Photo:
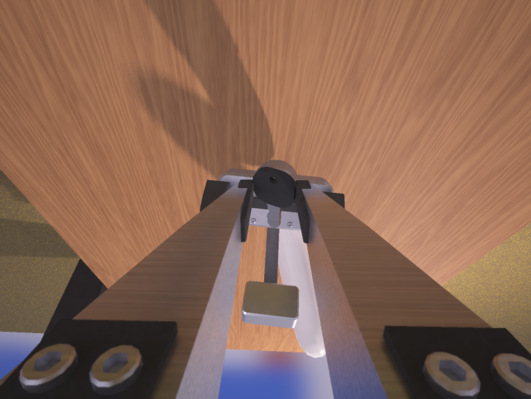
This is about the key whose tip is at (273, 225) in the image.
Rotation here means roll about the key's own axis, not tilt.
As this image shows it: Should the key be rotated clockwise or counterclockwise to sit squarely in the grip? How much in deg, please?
23° counterclockwise
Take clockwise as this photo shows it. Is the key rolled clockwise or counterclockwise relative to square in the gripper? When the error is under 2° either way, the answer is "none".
clockwise
